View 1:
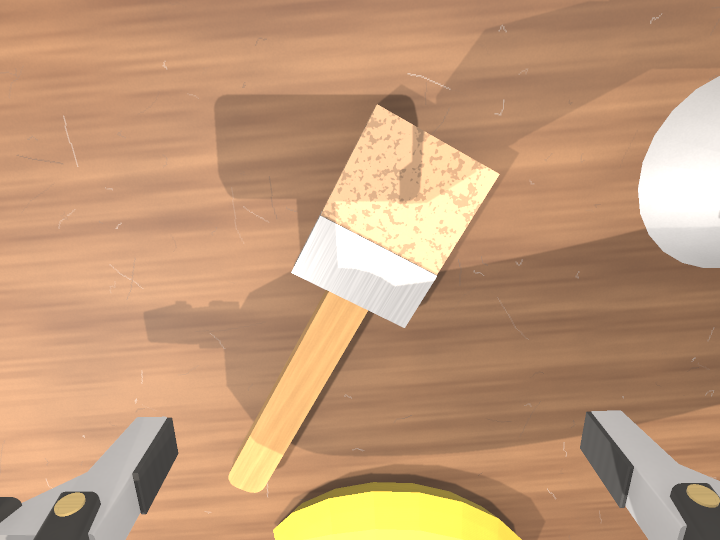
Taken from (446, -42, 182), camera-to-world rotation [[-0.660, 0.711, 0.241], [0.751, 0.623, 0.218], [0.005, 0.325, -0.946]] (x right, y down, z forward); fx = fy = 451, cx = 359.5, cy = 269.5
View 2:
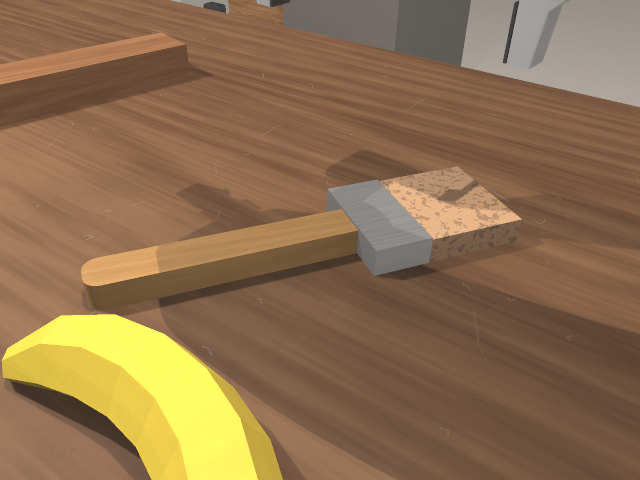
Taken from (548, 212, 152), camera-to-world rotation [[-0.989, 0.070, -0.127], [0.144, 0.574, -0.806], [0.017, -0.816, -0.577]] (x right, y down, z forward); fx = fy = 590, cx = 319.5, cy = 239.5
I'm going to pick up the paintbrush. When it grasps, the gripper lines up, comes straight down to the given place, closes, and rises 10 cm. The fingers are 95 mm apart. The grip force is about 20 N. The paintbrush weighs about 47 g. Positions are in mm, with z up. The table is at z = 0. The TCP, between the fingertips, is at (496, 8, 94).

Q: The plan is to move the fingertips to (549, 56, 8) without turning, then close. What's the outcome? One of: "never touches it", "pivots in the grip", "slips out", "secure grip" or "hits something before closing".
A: hits something before closing

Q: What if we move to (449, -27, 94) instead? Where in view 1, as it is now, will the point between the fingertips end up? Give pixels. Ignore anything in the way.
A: (407, 183)
